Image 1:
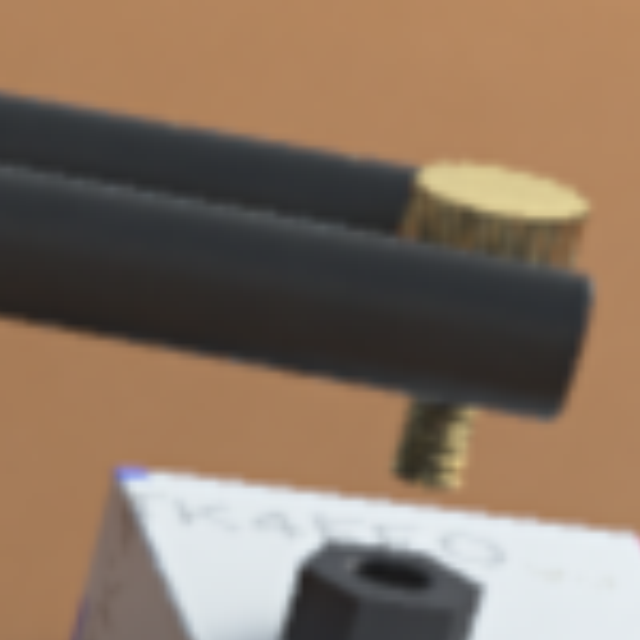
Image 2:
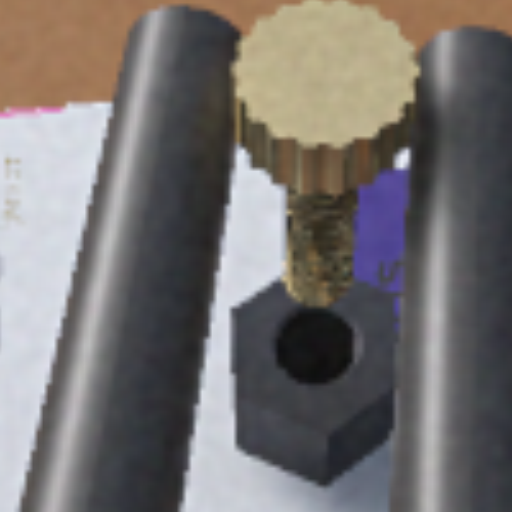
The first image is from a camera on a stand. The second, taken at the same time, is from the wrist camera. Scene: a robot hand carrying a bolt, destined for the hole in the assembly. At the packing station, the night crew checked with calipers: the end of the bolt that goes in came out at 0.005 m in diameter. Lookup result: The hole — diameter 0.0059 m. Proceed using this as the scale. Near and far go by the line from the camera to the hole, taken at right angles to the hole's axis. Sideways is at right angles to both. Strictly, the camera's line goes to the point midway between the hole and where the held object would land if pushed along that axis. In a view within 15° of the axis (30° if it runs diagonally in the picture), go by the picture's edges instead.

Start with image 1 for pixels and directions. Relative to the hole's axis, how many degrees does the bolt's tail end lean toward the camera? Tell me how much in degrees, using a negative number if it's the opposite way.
0
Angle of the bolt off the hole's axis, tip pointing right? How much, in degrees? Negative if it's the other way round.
0
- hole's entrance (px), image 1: (392, 573)
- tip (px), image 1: (422, 477)
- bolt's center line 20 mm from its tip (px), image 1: (496, 212)
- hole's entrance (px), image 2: (316, 343)
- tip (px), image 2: (318, 276)
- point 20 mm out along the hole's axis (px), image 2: (323, 164)
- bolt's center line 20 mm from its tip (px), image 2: (325, 86)
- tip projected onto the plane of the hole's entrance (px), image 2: (316, 340)
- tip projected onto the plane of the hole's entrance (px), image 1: (395, 574)
